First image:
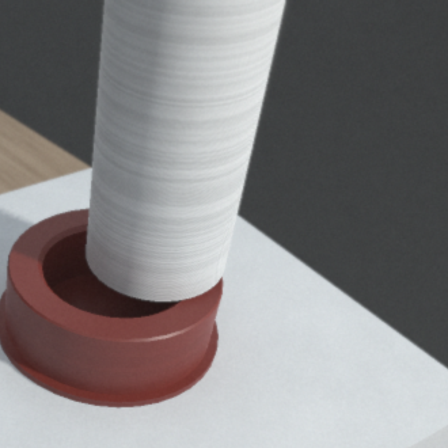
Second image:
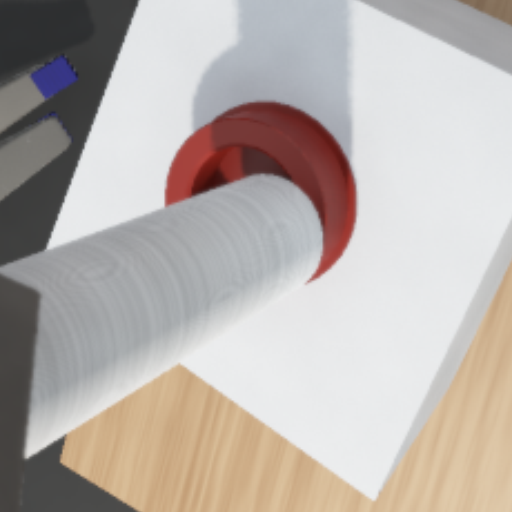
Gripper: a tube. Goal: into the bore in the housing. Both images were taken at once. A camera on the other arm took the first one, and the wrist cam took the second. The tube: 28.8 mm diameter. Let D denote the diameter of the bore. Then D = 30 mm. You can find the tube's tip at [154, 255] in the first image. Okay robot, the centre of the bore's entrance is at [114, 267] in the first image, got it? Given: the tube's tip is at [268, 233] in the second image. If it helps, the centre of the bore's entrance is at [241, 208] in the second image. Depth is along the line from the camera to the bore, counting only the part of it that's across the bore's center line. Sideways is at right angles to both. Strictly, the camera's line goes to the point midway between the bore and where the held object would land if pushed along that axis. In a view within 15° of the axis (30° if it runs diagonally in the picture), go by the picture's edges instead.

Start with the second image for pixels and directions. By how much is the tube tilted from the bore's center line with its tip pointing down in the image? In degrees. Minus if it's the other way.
2
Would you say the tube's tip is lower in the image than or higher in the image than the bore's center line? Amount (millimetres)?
lower, 8.4 mm
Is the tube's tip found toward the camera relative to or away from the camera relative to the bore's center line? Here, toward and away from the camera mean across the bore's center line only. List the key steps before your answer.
The second image: tip at [268, 233], bore at [241, 208]
The first image: tip at [154, 255], bore at [114, 267]
Let g be the gap along the axis, d the offset away from the second image's camera, and s the offset downward in the second image
s ≈ 8.4 mm
In the second image it looks -3.1 mm out along the axis: 0.5 g + 0.87 d - 0.03 s = -3.1
In the first image it looks 3.6 mm out along the axis: 0.8 g - 0.6 d + 0.08 s = 3.6
Solving: g = 0.8 mm, d = -3.8 mm
Answer: toward
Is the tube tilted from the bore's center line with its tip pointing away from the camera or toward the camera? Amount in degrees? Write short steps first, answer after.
If it were straight, the tube would be seen about 29° from end-on
It's seen about 31° from end-on
Its back end leans 31 - 29 = 2° away from the camera, so its tip points toward the camera
Answer: toward, 2°
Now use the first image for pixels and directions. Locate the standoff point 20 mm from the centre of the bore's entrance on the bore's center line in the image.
[127, 184]
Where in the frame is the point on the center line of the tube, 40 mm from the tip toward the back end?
[181, 76]
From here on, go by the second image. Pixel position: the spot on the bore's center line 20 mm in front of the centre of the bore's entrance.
[202, 227]
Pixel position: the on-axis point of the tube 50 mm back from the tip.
[152, 289]
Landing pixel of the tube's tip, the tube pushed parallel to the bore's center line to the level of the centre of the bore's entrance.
[270, 232]
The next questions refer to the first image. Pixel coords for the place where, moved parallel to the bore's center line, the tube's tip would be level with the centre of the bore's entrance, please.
[154, 259]
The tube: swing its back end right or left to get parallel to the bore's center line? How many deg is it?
right, 2°
